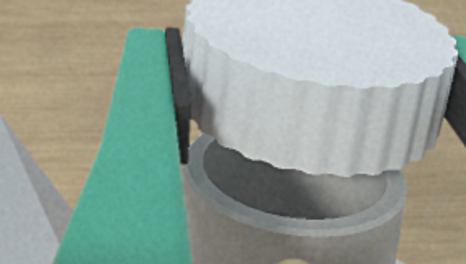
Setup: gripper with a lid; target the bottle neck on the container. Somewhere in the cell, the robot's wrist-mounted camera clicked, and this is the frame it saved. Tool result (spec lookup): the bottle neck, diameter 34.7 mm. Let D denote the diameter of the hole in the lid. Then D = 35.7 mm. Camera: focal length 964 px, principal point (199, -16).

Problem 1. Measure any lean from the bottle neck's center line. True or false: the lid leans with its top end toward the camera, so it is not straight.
True
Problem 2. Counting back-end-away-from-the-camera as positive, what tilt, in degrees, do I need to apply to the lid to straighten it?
1.8 degrees
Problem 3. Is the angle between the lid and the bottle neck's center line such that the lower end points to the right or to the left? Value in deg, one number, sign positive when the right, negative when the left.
-2.0
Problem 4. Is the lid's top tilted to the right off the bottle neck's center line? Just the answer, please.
yes
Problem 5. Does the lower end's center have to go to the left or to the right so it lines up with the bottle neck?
left
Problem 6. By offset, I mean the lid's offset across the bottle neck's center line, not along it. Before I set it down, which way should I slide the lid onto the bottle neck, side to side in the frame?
Left
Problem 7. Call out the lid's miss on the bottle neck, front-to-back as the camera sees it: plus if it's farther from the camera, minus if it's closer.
+4.7 mm
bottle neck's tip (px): (294, 167)
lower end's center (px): (307, 103)
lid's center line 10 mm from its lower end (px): (317, 45)
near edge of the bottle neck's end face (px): (286, 226)
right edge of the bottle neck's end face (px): (403, 183)
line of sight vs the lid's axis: 62.6 deg
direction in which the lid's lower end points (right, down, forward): [-0.11, 0.93, 0.36]
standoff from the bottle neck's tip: 8.9 mm
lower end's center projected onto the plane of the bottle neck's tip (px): (301, 153)
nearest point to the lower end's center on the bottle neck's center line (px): (300, 115)
